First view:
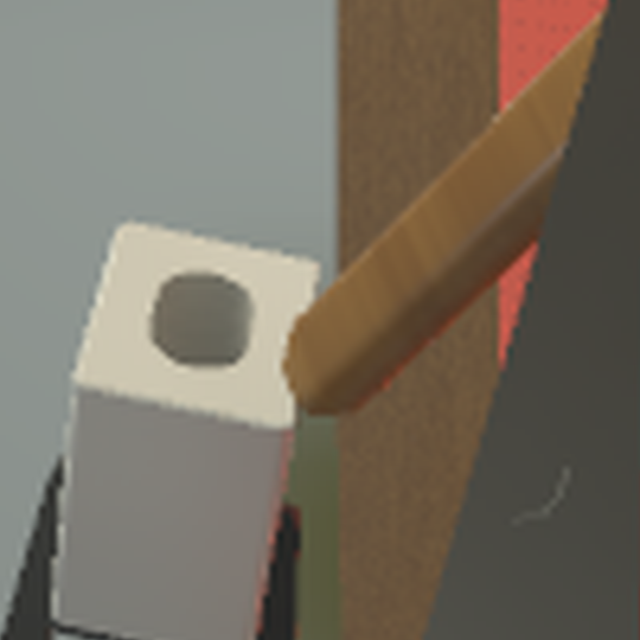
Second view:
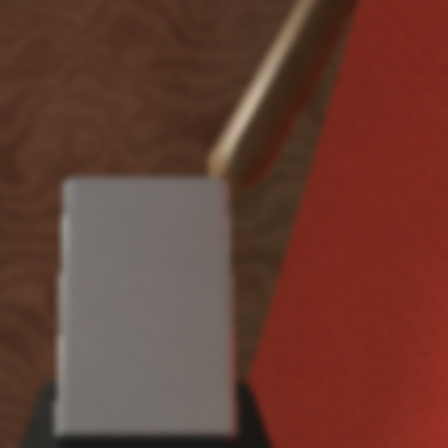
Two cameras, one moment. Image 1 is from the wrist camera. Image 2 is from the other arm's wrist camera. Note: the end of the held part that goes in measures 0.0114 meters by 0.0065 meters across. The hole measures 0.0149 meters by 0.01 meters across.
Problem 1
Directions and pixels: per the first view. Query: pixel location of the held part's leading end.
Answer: (303, 387)
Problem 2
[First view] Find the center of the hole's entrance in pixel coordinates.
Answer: (202, 319)
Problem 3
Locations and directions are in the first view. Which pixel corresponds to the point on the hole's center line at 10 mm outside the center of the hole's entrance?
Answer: (214, 243)
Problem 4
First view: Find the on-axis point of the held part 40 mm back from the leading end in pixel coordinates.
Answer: (566, 131)
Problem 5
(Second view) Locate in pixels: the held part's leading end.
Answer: (226, 186)
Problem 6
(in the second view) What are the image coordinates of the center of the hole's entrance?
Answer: (146, 225)
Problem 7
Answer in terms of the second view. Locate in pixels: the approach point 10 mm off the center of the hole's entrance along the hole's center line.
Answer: (146, 164)
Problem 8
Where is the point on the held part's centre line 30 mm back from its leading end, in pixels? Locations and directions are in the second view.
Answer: (313, 30)
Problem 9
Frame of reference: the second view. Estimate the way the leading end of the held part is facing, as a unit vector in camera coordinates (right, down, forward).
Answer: [-0.45, 0.72, -0.52]
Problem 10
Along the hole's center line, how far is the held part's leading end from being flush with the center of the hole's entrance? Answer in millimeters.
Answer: 1.3 mm
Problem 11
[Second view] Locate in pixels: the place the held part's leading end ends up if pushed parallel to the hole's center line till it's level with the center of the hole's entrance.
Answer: (227, 194)
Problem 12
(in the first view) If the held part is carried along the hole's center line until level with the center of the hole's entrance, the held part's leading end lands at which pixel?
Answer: (301, 397)
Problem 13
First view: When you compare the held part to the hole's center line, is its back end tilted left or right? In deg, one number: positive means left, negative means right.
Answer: -27
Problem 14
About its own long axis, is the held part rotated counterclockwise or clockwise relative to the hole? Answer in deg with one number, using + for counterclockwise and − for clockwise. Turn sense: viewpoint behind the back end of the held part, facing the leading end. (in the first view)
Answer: +30
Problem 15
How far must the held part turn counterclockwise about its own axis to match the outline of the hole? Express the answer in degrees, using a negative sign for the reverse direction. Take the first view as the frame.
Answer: -30
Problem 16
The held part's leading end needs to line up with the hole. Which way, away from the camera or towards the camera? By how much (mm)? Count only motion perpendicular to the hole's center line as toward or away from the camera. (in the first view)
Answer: Away, 8.5 mm
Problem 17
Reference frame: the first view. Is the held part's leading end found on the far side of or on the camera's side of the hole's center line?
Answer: Camera's side
